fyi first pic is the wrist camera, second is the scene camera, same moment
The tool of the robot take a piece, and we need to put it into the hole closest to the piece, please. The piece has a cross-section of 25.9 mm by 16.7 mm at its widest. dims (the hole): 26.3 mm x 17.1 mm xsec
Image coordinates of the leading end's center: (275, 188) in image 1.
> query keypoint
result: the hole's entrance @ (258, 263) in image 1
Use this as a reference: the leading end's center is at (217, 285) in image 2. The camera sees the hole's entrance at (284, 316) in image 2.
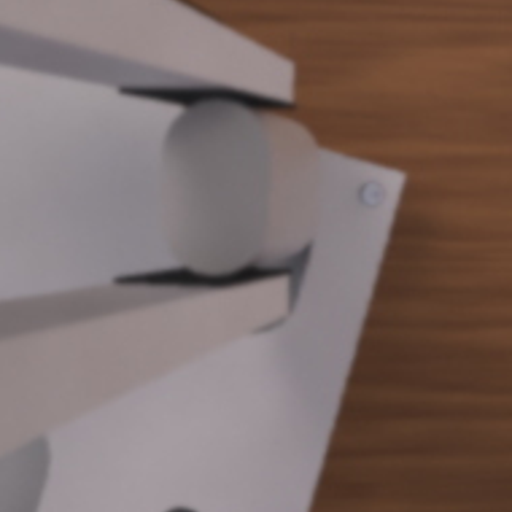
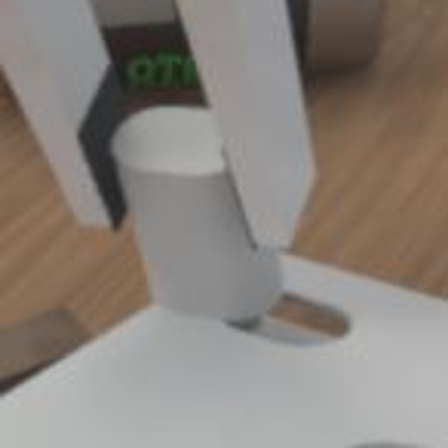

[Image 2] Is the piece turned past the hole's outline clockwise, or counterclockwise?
counterclockwise
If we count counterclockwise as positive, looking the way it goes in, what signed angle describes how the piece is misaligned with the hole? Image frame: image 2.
15°
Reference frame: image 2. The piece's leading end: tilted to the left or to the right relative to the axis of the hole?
right
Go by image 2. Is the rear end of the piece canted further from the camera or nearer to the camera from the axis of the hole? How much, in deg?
nearer, 18°
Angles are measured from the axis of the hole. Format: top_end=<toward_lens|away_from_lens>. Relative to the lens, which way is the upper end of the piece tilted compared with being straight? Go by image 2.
top_end=toward_lens
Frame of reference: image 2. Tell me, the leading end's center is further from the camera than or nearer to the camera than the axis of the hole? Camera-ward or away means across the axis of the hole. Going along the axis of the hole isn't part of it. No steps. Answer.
further
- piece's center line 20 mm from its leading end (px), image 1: (244, 187)
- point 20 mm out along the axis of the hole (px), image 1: (267, 276)
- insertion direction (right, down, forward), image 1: [-0.21, -0.01, 0.98]
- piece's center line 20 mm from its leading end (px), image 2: (198, 206)
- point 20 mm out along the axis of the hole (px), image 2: (283, 217)
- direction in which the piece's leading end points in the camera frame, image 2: [0.20, 0.66, 0.72]
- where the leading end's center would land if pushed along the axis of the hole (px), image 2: (218, 300)
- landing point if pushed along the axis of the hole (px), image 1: (273, 187)
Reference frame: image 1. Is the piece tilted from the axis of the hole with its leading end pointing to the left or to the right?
right
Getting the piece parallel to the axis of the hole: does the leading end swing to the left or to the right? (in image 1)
left
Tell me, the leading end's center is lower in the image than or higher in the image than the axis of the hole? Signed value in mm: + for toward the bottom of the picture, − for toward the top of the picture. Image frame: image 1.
-14
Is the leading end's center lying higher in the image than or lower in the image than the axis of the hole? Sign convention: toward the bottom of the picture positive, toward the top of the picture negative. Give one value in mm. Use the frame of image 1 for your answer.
-14
